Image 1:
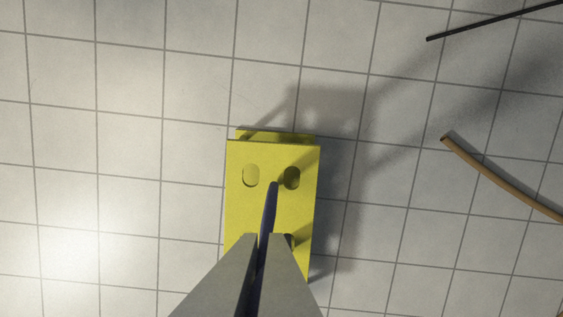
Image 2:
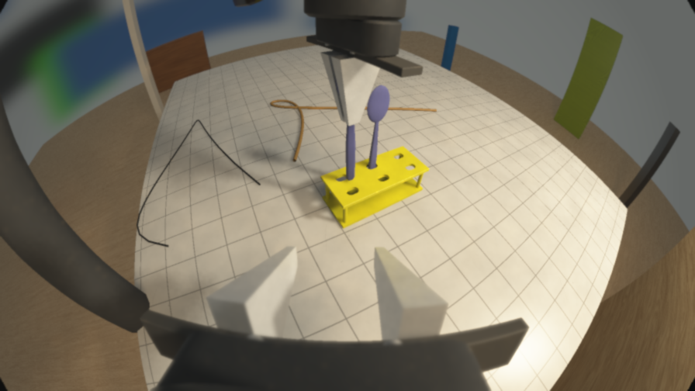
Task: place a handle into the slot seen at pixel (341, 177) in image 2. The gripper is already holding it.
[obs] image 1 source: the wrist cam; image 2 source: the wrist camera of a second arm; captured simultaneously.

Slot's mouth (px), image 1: (291, 178)
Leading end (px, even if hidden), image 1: (273, 187)
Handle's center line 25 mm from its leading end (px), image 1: (270, 202)
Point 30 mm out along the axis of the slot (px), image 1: (293, 196)
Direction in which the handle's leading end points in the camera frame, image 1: [0.02, -0.20, 0.98]
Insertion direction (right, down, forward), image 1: [0.01, -0.24, 0.97]
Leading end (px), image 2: (350, 179)
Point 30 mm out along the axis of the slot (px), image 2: (341, 157)
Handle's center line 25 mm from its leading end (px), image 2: (350, 162)
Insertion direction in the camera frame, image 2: [-0.02, 0.67, 0.74]
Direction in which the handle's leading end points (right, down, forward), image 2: [0.00, 0.65, 0.76]
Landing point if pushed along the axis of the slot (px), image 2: (350, 181)
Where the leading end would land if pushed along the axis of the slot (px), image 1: (273, 185)
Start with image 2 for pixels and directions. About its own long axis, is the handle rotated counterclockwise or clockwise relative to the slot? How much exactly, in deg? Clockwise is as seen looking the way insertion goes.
Clockwise, 13°
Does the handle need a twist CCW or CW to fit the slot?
It needs a 13° twist CCW.
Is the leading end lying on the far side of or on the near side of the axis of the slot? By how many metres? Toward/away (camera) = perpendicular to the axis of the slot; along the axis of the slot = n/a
Near side, 0.0063 m
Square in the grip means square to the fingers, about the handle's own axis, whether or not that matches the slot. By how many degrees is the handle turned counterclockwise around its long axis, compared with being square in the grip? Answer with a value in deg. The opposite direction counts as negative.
-17
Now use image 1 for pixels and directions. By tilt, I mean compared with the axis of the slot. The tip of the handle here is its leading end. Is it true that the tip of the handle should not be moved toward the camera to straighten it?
No
